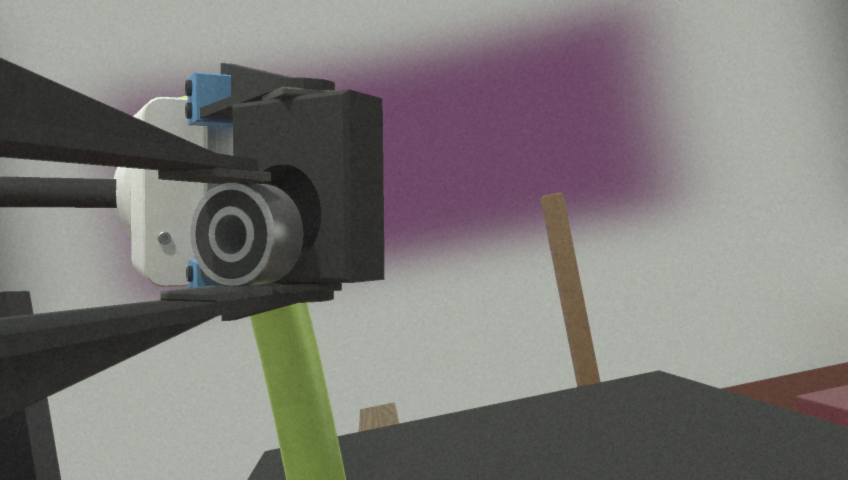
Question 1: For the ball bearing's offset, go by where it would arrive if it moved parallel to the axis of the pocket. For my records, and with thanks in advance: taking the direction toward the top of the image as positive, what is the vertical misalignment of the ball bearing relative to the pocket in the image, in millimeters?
-5 mm

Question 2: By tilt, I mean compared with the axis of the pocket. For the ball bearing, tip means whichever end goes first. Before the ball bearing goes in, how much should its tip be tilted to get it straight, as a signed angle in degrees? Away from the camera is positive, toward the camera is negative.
-5°

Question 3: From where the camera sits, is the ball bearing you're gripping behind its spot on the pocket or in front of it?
Behind

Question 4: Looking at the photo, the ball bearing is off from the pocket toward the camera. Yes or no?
No
